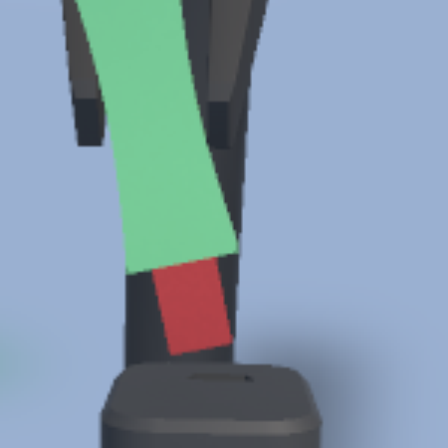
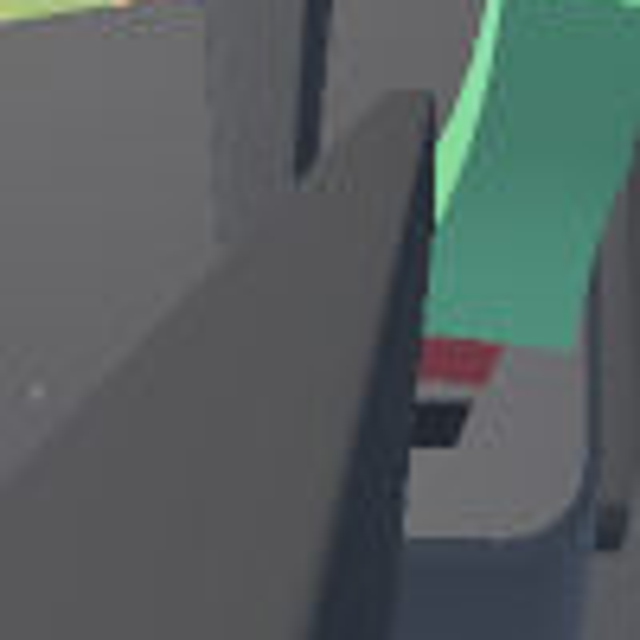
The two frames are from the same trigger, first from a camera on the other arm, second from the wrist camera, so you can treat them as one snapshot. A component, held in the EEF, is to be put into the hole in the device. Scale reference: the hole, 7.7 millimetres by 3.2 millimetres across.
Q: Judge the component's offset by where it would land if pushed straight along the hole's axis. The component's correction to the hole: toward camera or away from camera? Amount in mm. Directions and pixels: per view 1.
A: Away from camera, 2.3 mm.
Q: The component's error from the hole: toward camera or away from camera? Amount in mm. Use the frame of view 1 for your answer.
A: Toward camera, 2.3 mm.
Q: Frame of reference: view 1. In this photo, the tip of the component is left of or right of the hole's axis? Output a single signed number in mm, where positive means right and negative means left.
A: -2.1
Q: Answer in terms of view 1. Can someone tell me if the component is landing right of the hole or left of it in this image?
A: It's landing left of it.
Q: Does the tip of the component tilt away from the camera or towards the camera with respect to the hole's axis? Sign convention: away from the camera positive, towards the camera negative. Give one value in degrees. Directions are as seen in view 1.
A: 5
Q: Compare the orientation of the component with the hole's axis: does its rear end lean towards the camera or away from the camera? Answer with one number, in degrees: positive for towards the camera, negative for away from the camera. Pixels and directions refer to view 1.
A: 5
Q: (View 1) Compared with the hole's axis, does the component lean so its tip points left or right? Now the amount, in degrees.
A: 12° right
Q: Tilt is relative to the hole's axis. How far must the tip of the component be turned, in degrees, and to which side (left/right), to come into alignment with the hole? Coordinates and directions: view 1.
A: 12 degrees, left
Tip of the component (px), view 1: [201, 346]
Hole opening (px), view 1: [220, 377]
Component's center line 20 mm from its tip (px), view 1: [161, 150]
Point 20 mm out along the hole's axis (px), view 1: [224, 184]
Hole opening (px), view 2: [412, 422]
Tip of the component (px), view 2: [446, 365]
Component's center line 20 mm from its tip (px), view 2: [517, 193]
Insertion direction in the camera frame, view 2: [-0.03, 0.53, 0.85]
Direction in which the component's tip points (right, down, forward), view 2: [-0.24, 0.58, 0.78]
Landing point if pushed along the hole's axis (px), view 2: [447, 389]
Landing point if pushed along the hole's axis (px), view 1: [200, 381]
